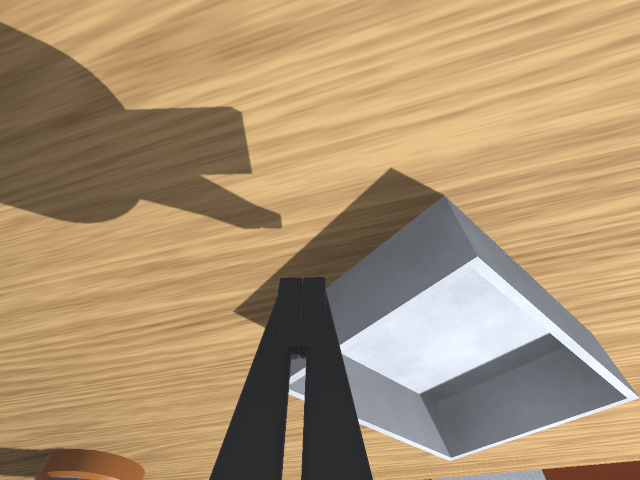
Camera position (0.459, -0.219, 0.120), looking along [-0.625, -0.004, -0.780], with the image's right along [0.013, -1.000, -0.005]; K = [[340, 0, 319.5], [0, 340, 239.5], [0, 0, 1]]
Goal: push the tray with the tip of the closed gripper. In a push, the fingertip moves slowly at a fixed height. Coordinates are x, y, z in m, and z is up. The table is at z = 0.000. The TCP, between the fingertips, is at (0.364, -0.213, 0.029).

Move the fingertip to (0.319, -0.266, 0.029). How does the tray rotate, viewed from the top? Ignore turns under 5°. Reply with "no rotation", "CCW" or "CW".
no rotation

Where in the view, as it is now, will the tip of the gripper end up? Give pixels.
(418, 352)

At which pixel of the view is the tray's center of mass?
(444, 347)

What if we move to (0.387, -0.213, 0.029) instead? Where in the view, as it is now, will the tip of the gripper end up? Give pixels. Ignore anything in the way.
(301, 236)

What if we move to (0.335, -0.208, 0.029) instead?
(293, 328)

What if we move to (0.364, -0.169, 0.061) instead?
(159, 357)

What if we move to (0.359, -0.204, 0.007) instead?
(285, 254)
